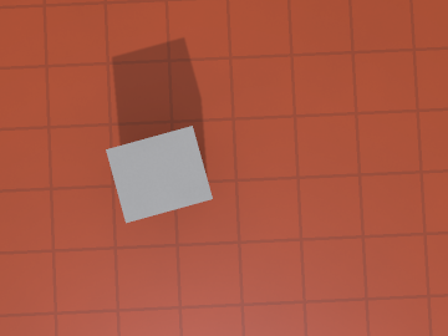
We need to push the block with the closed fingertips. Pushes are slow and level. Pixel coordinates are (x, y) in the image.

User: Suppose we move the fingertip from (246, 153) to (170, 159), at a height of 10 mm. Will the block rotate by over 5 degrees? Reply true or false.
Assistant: true
